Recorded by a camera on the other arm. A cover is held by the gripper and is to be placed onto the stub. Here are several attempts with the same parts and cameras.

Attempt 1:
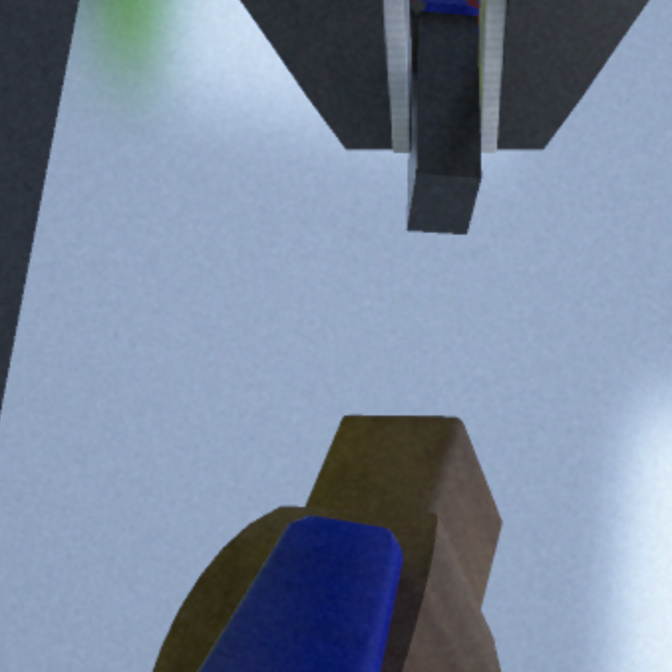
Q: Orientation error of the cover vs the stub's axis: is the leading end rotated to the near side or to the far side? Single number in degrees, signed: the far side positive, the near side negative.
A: 16
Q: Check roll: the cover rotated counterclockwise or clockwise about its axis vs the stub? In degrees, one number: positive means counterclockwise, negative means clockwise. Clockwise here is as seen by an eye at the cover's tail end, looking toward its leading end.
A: 25
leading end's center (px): (424, 469)

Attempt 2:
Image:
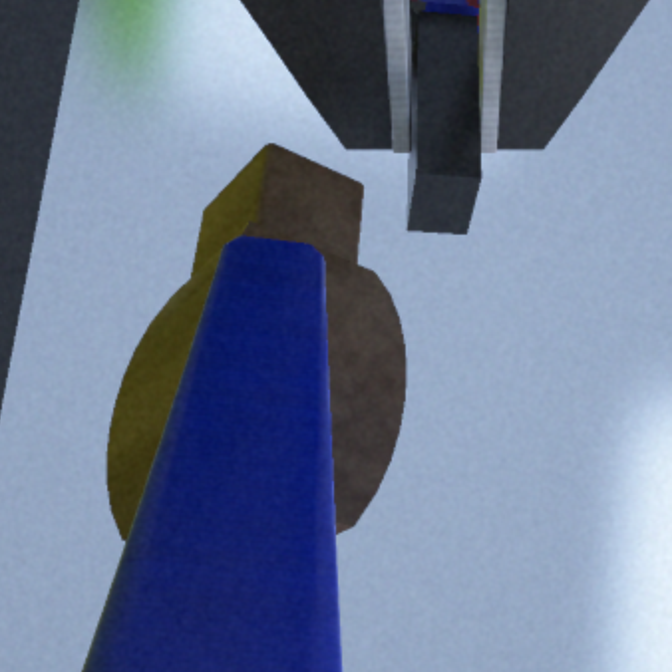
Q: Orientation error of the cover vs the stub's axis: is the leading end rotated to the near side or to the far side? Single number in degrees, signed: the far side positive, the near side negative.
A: 1
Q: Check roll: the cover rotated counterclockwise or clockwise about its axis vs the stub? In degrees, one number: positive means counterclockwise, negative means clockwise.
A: -30
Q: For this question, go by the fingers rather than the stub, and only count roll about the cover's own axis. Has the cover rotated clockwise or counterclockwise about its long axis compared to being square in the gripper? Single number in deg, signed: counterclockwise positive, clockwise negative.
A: -26
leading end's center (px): (282, 197)

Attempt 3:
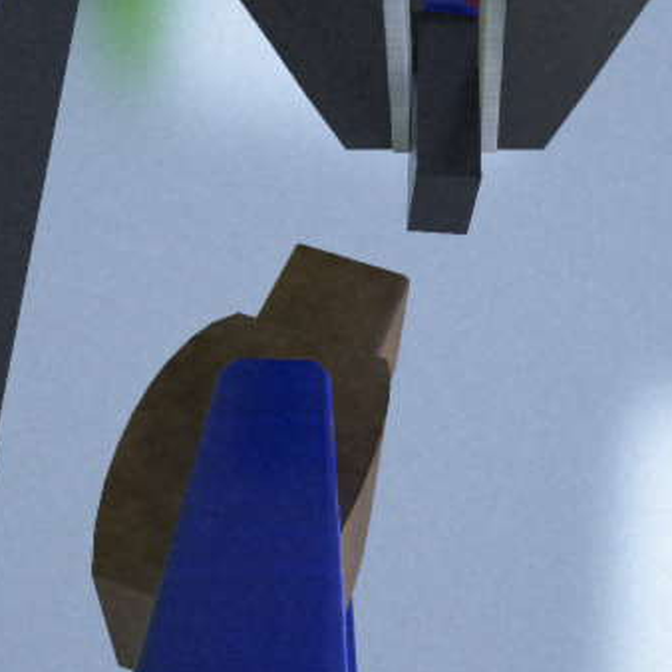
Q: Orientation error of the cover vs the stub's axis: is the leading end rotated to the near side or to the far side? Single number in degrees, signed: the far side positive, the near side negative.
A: 12
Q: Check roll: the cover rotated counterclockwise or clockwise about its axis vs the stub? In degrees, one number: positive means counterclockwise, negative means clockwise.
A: 1
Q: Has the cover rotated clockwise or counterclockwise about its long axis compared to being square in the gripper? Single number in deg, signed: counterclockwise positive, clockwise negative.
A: -2
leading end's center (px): (348, 309)

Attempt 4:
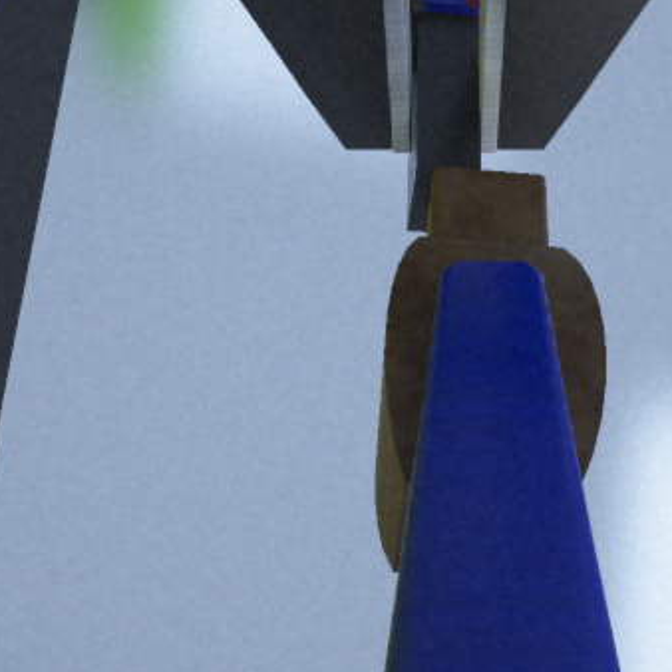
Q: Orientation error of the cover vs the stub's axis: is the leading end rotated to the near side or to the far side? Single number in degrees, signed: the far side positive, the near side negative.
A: 8
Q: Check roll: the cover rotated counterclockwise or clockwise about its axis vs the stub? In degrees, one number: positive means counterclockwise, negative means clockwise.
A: 2
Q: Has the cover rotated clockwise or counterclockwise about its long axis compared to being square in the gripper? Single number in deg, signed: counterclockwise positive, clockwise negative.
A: -5
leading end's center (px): (481, 219)

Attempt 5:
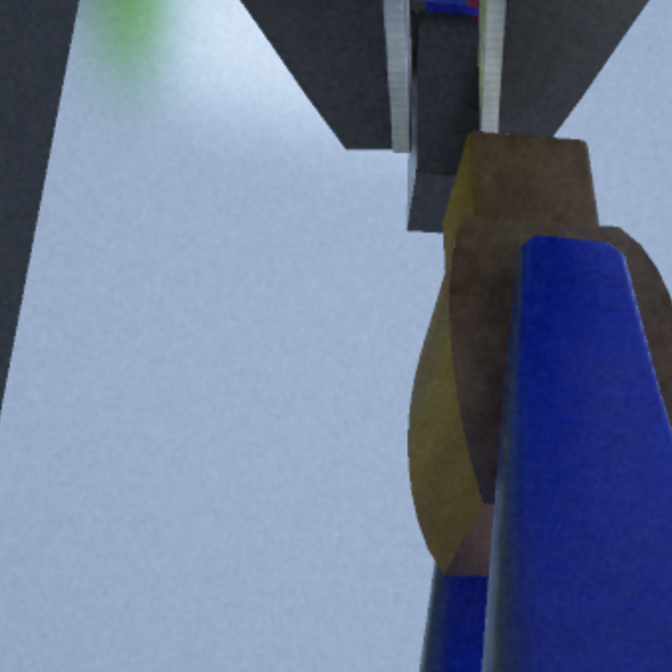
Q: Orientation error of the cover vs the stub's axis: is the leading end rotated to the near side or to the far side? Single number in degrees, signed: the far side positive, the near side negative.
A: 2
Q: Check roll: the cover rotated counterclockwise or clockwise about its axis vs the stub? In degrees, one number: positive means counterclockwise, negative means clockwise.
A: -2
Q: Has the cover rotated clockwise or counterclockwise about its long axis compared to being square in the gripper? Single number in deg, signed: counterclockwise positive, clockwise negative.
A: 0
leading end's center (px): (511, 184)

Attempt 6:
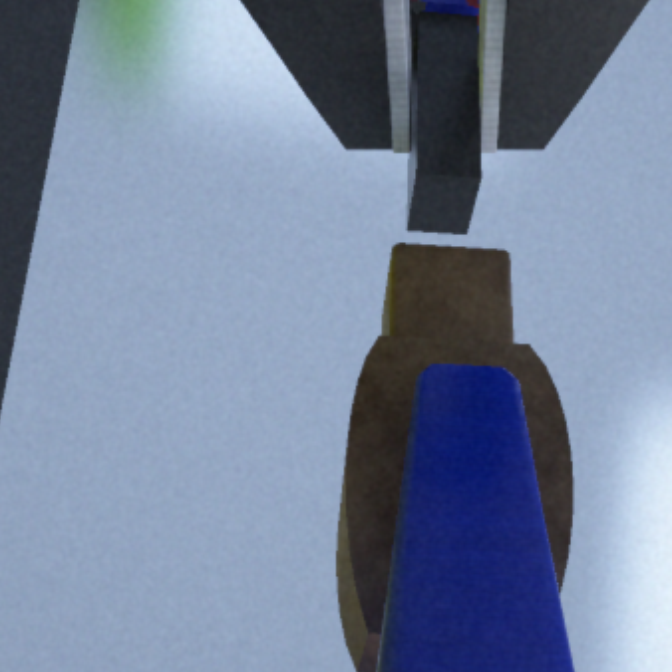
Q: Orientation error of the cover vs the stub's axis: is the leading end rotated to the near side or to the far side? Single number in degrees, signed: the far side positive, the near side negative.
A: 0
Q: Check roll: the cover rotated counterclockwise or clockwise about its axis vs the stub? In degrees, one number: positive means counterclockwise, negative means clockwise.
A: 0
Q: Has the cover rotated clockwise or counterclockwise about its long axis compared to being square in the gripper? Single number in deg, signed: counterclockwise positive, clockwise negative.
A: 0
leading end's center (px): (442, 285)

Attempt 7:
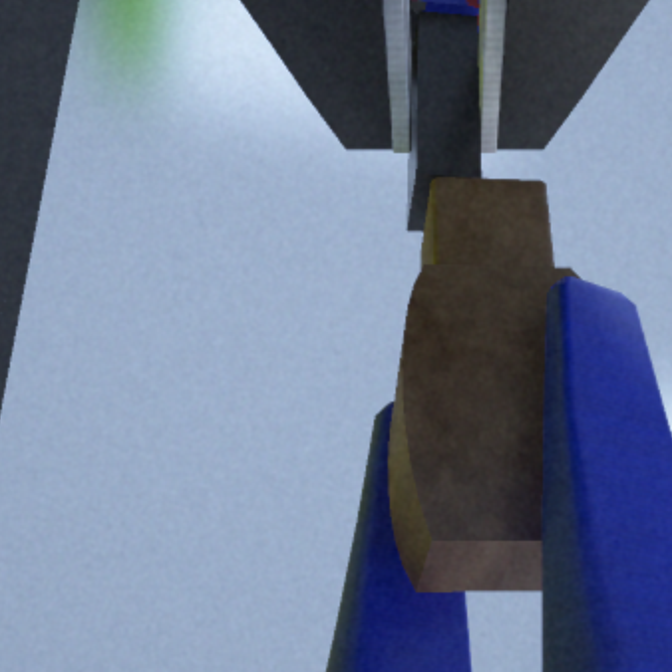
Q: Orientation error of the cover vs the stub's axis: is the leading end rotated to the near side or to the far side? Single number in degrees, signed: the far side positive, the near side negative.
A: -1
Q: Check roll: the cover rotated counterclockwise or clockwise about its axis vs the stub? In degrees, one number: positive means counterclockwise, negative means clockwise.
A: 1
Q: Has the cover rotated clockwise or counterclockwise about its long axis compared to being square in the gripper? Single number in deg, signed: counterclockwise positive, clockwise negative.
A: 26
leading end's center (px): (479, 220)

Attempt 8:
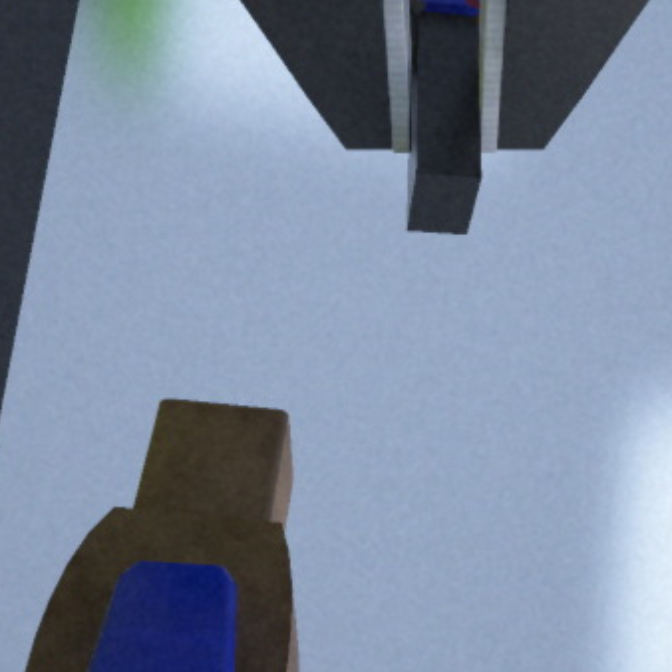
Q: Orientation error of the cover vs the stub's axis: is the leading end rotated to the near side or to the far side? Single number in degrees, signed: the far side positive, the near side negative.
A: 4
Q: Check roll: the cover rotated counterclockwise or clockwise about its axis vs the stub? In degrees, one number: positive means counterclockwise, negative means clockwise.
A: 2
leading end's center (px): (231, 439)
